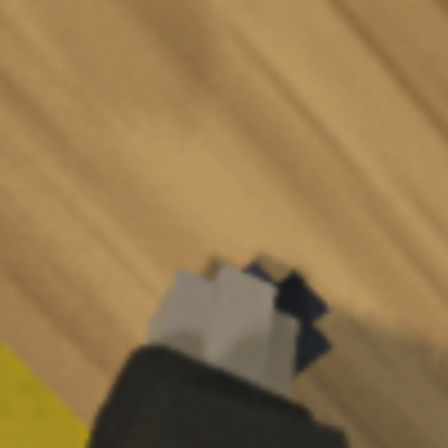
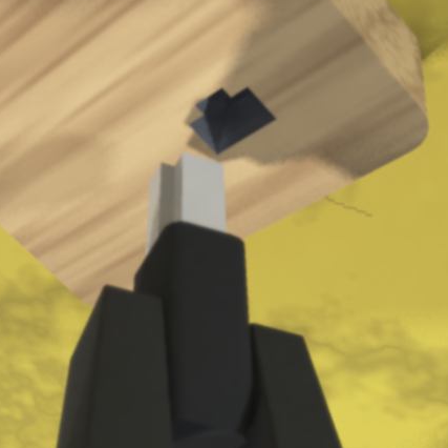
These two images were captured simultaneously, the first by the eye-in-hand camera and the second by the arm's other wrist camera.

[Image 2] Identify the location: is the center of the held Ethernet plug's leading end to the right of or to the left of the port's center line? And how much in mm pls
left, 4 mm
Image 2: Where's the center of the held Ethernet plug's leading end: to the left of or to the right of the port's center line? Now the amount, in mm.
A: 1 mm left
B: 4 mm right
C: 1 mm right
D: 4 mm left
D
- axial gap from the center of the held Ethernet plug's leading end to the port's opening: 10 mm
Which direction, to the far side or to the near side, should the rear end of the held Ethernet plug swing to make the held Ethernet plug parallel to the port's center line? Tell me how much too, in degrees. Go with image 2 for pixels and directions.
near side, 8 degrees
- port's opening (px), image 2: (231, 121)
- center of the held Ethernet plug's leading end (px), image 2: (188, 181)
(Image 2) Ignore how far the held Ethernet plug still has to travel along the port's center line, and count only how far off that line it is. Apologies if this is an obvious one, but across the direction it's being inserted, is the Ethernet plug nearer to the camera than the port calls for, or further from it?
further
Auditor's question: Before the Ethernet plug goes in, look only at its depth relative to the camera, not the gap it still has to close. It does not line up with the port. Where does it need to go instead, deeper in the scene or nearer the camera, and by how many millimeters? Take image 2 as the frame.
Nearer the camera, 6 mm
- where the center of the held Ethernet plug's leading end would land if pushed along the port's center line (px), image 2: (198, 144)
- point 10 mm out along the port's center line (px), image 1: (277, 373)
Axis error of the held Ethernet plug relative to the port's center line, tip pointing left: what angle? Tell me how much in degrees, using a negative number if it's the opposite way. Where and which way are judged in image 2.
11
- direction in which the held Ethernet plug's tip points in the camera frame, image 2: [0.07, -0.68, 0.73]
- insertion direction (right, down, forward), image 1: [0.03, -0.30, 0.95]
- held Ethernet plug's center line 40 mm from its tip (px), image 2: (187, 427)
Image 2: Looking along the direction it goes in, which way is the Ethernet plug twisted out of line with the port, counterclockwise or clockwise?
It's twisted 26° counterclockwise out of line.
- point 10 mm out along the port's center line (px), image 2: (223, 158)
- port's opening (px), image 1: (266, 326)
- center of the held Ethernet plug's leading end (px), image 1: (223, 320)
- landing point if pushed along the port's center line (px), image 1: (215, 276)
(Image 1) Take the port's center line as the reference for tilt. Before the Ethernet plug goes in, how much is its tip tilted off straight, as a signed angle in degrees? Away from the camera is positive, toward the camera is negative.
-7°
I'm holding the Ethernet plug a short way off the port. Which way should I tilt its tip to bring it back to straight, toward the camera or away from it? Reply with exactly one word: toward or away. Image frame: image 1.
away
